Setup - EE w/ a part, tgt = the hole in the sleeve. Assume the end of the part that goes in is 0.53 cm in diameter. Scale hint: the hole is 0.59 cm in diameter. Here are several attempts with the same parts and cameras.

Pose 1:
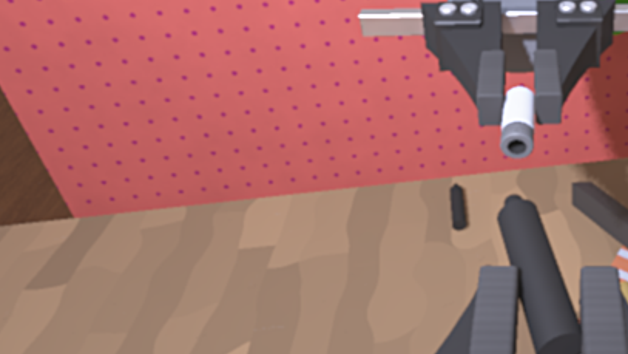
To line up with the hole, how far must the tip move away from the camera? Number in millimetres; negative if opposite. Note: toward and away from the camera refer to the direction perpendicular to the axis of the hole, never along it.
2.5
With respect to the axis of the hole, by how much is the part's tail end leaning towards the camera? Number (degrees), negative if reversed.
3
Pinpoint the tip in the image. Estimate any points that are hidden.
(512, 200)
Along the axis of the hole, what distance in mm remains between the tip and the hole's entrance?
23.9 mm

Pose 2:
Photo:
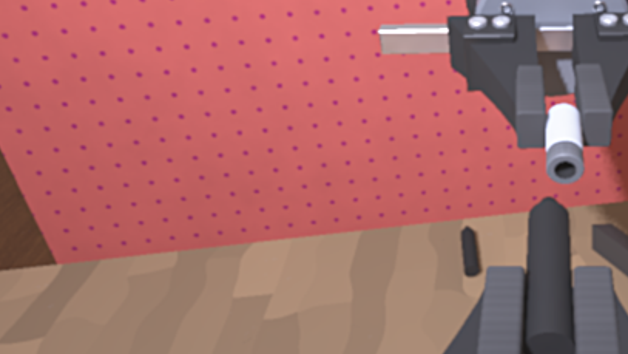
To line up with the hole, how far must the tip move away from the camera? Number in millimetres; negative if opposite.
-10.5
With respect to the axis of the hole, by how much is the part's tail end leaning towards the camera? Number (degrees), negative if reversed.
1
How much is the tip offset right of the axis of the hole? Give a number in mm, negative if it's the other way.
-4.4
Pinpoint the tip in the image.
(548, 203)
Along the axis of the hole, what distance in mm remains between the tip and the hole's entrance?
0.8 mm

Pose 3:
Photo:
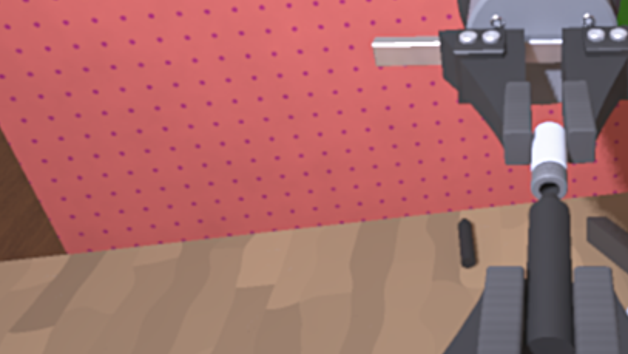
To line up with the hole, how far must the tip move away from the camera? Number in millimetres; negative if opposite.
0.2
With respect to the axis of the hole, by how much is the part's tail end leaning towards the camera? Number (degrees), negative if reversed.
0
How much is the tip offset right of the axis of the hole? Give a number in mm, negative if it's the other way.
0.1
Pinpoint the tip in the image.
(549, 198)
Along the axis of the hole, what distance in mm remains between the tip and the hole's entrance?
3.7 mm

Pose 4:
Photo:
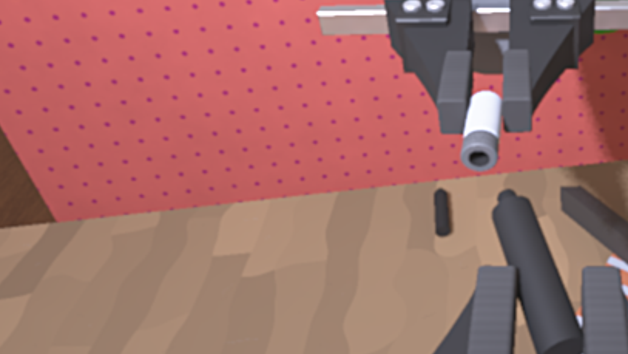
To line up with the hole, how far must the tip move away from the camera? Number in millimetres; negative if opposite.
-3.9
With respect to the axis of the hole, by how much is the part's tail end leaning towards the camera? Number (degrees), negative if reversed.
-1
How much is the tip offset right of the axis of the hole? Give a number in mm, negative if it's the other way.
8.2
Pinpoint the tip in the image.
(506, 195)
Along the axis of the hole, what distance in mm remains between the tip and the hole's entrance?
8.4 mm

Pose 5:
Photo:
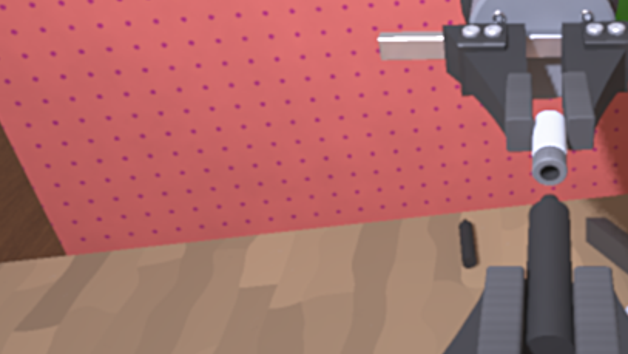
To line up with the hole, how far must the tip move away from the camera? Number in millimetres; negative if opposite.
0.0
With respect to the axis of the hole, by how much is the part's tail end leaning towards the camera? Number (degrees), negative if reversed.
0
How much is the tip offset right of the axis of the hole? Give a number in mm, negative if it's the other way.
0.0
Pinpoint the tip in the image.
(549, 200)
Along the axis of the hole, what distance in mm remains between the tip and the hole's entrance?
11.0 mm

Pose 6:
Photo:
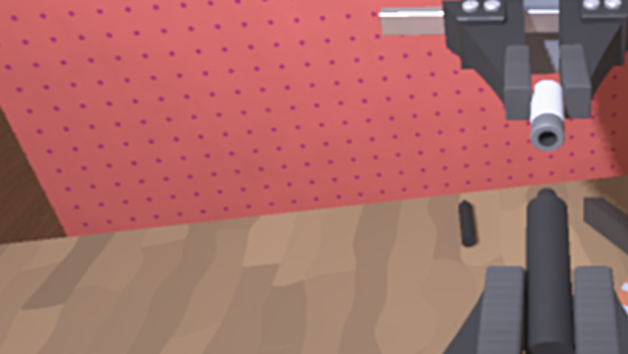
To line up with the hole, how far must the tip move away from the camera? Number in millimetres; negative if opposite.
-2.5
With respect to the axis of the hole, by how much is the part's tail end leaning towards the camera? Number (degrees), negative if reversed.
-4
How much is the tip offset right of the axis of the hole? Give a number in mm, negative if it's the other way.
-0.2
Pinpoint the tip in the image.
(546, 193)
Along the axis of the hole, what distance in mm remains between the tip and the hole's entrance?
20.1 mm

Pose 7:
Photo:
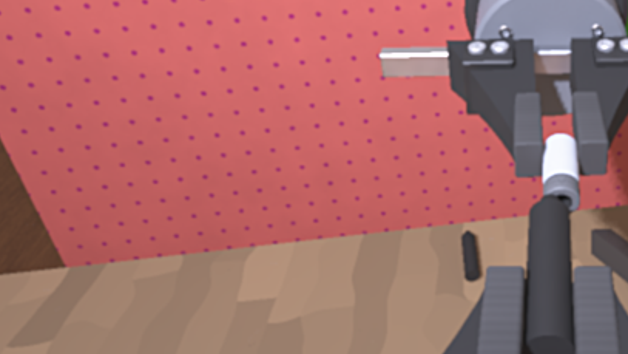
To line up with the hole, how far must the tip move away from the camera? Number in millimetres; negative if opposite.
0.9
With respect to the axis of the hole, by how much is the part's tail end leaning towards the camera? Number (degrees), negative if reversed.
0
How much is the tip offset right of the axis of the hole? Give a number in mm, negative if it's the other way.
-3.2
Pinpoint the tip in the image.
(549, 200)
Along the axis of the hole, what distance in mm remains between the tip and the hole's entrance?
0.1 mm

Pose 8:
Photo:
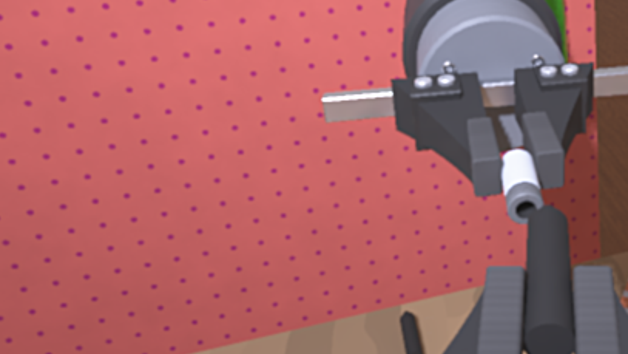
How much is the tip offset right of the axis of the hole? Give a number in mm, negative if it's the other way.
5.5
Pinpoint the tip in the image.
(547, 212)
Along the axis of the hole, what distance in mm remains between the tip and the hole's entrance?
2.0 mm
